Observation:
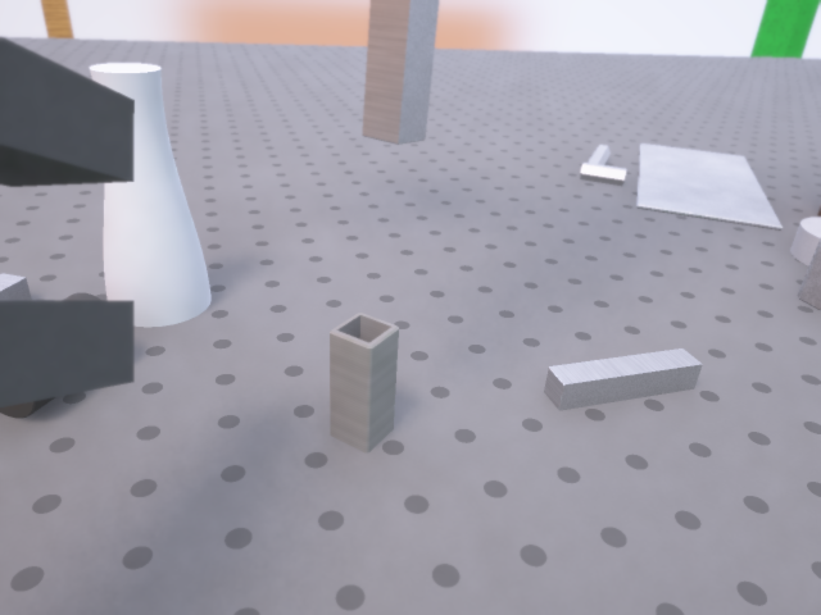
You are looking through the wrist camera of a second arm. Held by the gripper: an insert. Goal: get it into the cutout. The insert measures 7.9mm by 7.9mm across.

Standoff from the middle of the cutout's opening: 40.1 mm
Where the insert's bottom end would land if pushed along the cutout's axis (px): [385, 333]
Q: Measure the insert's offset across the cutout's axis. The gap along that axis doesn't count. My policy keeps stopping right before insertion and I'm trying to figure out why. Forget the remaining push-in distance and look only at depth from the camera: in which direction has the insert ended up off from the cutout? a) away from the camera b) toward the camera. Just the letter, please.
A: b
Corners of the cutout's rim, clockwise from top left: [336, 330], [360, 314], [392, 326], [369, 343]
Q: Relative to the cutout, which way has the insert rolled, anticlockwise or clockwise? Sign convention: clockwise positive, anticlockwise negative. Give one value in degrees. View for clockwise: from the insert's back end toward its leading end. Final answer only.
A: +4.3
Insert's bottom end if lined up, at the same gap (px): [369, 134]
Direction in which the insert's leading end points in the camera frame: [-0.09, 0.90, 0.43]
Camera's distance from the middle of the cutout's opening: 13.1 cm
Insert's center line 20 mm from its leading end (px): [404, 13]
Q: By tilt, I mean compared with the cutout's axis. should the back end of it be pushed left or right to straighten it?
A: left
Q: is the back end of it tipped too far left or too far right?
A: right
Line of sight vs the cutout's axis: 59.4°
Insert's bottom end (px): [393, 138]
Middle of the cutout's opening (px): [364, 328]
